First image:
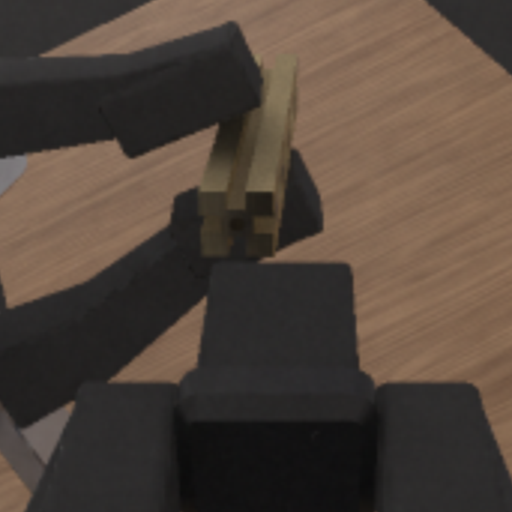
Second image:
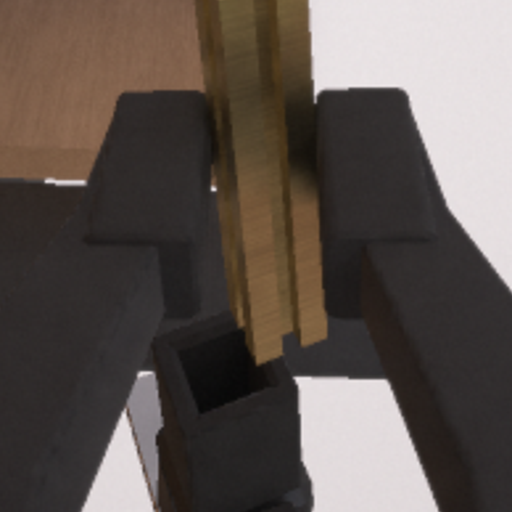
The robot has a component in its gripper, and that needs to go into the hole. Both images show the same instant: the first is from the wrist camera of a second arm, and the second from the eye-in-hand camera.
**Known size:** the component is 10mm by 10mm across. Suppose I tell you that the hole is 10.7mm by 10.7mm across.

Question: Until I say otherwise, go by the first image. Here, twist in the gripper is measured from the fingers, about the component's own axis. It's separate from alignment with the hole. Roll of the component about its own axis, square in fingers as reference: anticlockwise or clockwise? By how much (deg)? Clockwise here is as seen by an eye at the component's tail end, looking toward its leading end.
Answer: 23 deg anticlockwise
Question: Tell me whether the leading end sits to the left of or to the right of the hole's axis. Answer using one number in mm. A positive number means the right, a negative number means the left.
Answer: -6.9
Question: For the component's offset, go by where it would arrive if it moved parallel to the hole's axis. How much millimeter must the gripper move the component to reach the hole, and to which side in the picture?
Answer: 6.9 mm to the right
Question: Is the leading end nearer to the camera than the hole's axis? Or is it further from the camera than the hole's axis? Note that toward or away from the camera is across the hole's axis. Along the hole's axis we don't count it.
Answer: Nearer
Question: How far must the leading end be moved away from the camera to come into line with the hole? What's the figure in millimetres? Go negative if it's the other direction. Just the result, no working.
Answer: 5.8
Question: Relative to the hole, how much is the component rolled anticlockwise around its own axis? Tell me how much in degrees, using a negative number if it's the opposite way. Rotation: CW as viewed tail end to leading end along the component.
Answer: 0
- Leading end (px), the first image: (236, 224)
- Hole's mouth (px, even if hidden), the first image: (282, 318)
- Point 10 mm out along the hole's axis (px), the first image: (284, 275)
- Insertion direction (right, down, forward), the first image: [-0.03, 0.46, -0.89]
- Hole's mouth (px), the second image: (222, 363)
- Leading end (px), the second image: (277, 322)
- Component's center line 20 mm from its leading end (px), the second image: (267, 204)
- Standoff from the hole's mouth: 12.6 mm
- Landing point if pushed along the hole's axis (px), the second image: (280, 384)
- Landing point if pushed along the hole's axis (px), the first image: (230, 275)
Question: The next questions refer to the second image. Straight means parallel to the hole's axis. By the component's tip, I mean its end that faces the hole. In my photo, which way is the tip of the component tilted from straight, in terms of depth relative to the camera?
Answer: Toward the camera
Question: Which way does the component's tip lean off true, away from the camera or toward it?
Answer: Toward
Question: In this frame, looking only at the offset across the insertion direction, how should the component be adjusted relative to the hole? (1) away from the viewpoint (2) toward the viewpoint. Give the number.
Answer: 1
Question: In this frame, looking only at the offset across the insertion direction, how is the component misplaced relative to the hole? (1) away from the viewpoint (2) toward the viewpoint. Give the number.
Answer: 2
